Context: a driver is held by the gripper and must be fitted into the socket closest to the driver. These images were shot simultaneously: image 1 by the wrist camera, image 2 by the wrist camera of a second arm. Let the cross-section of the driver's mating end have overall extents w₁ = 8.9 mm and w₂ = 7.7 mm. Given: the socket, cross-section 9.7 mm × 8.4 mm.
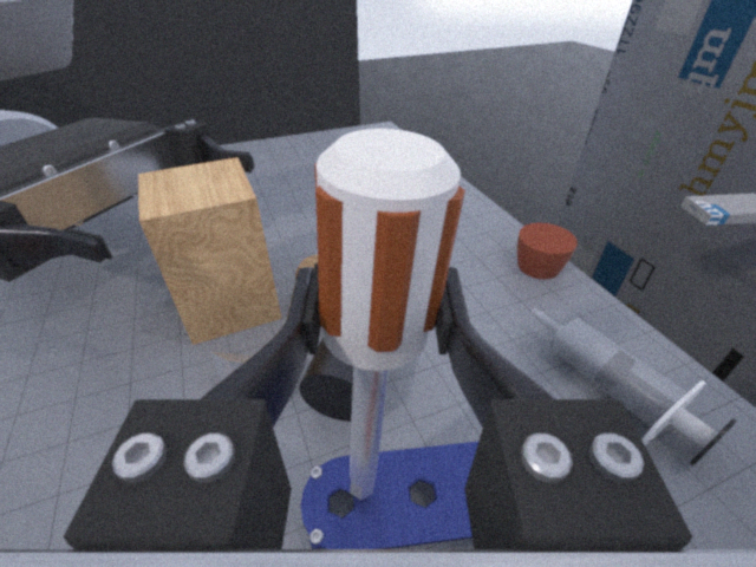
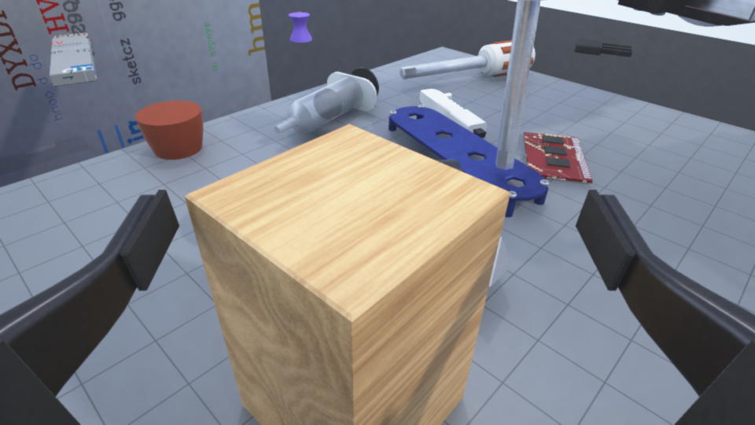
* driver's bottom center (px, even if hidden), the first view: (361, 487)
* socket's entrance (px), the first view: (341, 501)
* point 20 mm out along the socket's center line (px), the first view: (337, 474)
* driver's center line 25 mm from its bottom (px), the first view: (364, 449)
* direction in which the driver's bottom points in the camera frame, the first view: [-0.06, 0.77, 0.63]
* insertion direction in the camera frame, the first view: [0.00, 0.77, 0.64]
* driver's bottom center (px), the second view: (504, 166)
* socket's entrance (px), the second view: (515, 180)
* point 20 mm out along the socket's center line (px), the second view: (524, 143)
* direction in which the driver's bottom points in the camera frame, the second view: [0.02, 0.84, 0.54]
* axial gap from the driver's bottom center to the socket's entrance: 5 mm
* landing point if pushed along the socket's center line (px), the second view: (502, 174)
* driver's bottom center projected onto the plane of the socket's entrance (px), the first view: (362, 493)

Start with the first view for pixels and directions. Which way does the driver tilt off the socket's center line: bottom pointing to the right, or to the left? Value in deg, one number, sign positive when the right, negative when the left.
-4

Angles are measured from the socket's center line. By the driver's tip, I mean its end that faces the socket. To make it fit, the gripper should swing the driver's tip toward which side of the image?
Right

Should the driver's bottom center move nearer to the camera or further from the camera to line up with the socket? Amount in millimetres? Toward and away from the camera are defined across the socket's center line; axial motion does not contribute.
nearer, 2 mm

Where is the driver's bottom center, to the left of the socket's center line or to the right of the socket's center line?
right

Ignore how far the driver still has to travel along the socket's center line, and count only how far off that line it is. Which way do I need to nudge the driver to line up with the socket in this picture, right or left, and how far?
Left, 7 mm

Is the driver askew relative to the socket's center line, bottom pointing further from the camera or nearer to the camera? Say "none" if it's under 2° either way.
none

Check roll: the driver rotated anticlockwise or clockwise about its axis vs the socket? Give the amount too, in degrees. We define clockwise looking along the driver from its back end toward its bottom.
clockwise, 6°
